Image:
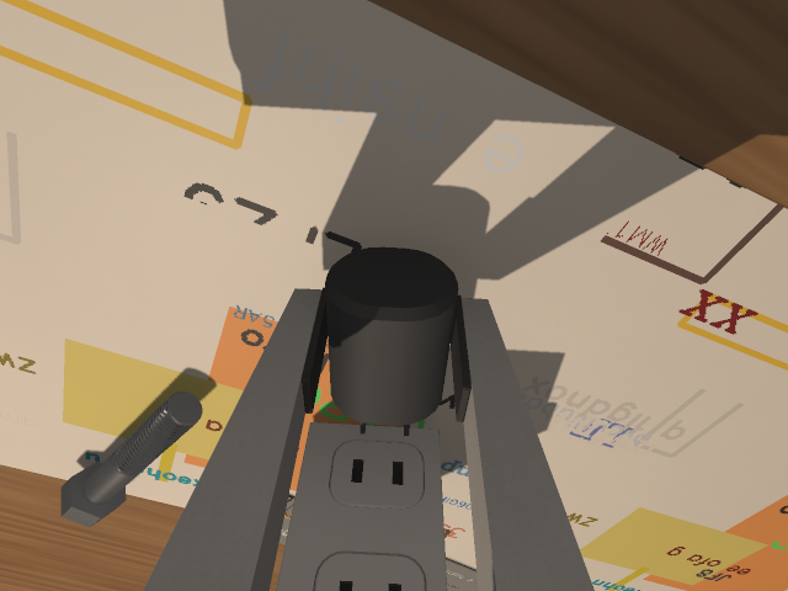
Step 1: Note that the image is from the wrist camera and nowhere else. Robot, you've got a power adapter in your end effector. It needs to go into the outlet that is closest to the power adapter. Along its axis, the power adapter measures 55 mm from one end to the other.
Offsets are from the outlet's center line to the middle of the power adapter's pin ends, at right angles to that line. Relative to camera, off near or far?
Far
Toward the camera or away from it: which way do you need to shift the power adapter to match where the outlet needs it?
Toward
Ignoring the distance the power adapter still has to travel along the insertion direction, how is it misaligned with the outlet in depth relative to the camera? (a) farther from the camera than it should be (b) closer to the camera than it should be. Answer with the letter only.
a
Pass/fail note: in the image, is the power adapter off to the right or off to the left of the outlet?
Off to the right
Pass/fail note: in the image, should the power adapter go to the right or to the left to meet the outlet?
To the left
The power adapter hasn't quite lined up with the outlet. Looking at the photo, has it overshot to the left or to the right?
It has overshot to the right.
